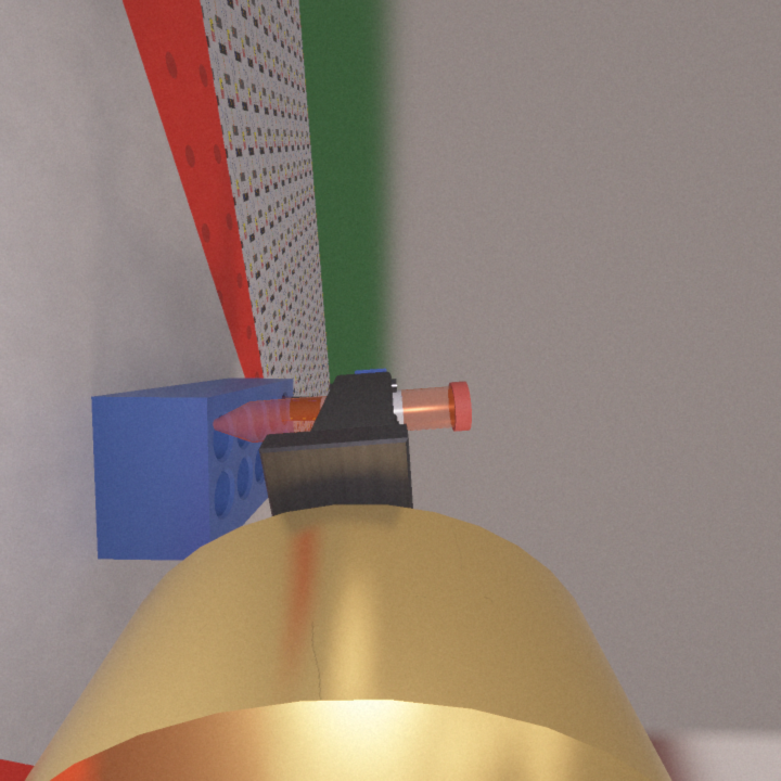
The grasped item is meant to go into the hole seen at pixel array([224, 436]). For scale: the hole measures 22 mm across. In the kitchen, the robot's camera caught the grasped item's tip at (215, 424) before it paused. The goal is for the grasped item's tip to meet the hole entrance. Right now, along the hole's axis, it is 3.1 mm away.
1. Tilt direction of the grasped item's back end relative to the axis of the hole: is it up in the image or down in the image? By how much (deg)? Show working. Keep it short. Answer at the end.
Tip at (215, 424)
50 mm back along its center line: (323, 416)
If it were straight, that would be at (323, 425)
The difference has a component of 9.4 px up in the image
At about 2.17 px/mm, that's 9.4 / 2.17 = 4.3 mm
Its back end leans asin(4.3 / 50) = 5° that way, so its tip points down in the image
Answer: up, 5°
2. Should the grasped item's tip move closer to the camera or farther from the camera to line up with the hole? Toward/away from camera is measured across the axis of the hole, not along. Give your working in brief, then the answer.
Tip at (215, 424), hole at (224, 436)
Gap along the axis ≈ 3.1 mm
Pushed straight in, it lands at (208, 424)
Its miss has a component of 16.2 px closer to the camera
Scale that way ≈ 0.87 px/mm
Offset = 16.2 / 0.87 = 18.6 mm
Answer: farther
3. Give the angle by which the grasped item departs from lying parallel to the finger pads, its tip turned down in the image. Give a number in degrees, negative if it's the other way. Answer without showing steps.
0
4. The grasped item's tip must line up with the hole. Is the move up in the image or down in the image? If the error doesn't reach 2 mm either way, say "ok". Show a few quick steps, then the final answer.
Tip at (215, 424), hole at (224, 436)
Gap along the axis ≈ 3.1 mm
Pushed straight in, it lands at (208, 424)
Its miss has a component of 12.1 px up in the image
Scale that way ≈ 2.08 px/mm
Offset = 12.1 / 2.08 = 5.8 mm
Answer: down
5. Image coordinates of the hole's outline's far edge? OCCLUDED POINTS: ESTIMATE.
(232, 436)
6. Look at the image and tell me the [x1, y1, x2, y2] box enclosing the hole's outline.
[214, 415, 232, 458]
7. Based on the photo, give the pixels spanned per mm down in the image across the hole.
2.0
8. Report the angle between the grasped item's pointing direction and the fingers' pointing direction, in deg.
90°
